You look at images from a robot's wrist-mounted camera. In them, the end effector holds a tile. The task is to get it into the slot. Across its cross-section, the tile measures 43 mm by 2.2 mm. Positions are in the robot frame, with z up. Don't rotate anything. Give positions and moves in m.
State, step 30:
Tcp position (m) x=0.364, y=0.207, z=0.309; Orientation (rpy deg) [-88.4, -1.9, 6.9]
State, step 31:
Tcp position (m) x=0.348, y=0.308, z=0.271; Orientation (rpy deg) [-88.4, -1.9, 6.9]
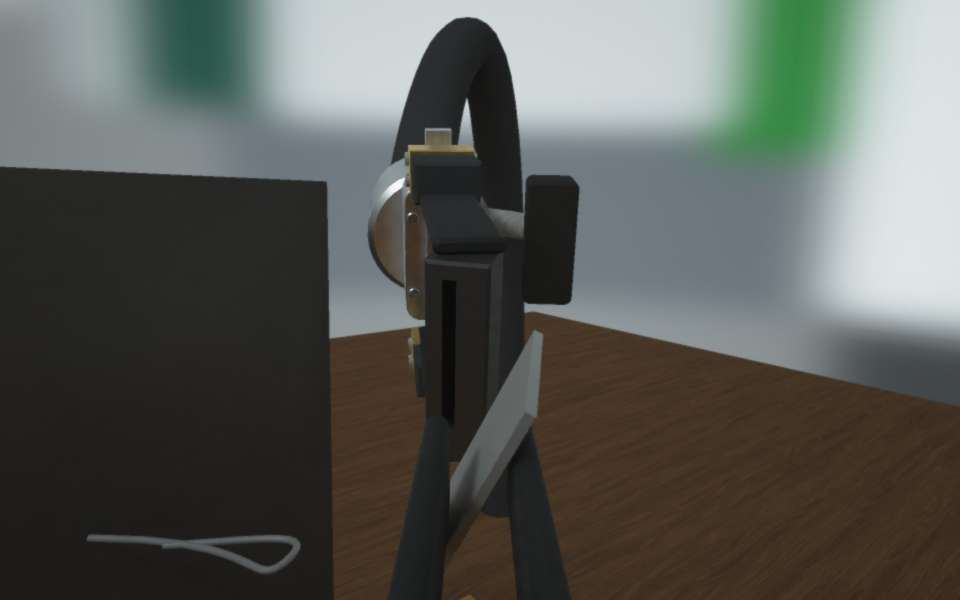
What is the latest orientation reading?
[-88.4, -1.9, 6.9]
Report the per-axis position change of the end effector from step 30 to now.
x=-0.016, y=0.101, z=-0.038
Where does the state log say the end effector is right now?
x=0.348, y=0.308, z=0.271
